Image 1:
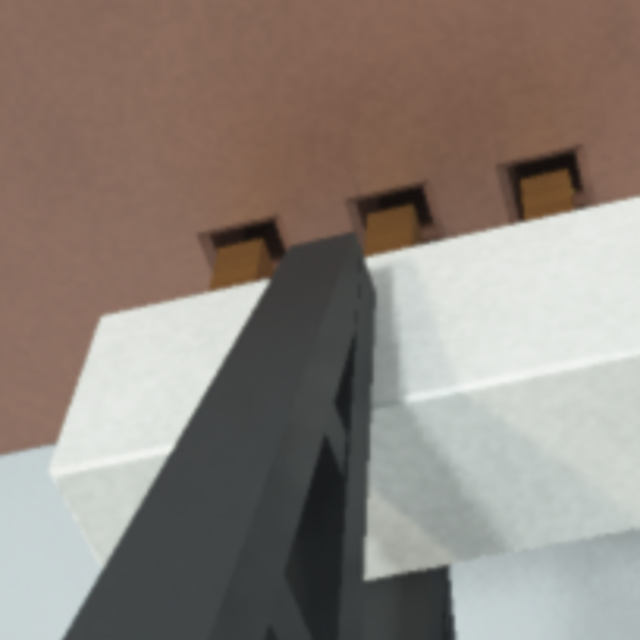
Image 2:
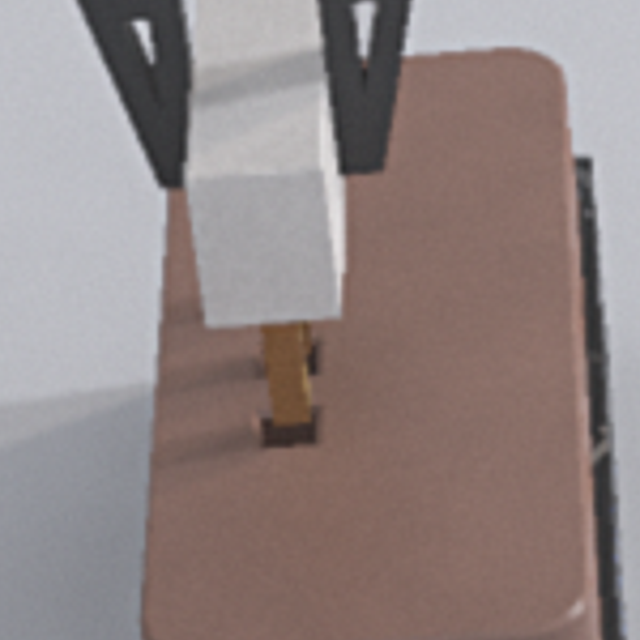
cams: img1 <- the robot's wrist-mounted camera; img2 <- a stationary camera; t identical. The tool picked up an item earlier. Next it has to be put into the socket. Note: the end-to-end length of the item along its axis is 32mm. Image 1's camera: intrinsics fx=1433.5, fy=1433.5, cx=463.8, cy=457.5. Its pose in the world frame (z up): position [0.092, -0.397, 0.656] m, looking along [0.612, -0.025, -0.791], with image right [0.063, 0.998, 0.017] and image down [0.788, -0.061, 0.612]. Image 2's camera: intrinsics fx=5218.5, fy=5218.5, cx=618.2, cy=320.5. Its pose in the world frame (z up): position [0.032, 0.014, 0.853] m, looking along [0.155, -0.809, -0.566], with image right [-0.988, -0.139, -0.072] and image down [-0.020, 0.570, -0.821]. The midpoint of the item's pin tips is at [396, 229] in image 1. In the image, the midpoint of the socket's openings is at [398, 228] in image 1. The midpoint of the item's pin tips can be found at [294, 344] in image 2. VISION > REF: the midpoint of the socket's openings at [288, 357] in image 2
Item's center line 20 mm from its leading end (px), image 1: [389, 377]
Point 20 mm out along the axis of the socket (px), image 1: [392, 372]
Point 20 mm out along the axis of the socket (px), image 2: [266, 191]
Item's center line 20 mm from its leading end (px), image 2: [272, 176]
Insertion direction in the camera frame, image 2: [0.07, 0.82, 0.57]
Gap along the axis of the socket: 0.2 cm
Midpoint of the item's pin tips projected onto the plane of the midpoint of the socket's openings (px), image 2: [296, 357]
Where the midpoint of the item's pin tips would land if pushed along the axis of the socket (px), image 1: [396, 219]
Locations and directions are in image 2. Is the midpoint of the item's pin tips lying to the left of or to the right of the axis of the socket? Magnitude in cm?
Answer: 0.1 cm right
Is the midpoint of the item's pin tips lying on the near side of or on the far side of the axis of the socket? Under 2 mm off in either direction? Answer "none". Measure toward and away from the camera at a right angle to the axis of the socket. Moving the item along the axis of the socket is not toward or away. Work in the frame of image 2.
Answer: none
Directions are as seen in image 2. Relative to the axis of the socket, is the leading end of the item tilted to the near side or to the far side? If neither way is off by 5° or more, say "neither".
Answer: neither
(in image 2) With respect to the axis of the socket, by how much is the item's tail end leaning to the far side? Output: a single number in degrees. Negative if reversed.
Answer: 0
